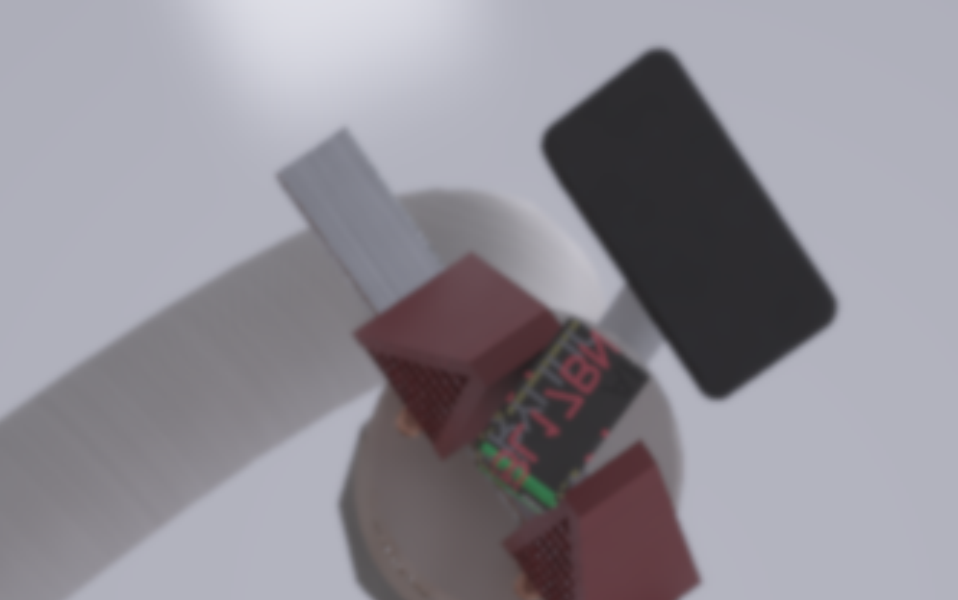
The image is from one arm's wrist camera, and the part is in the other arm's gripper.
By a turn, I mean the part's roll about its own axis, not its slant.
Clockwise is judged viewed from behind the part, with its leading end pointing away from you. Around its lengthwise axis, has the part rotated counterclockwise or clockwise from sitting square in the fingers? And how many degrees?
18° clockwise

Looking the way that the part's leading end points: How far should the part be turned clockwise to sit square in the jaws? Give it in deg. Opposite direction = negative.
-18

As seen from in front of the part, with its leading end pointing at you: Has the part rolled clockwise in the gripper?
No
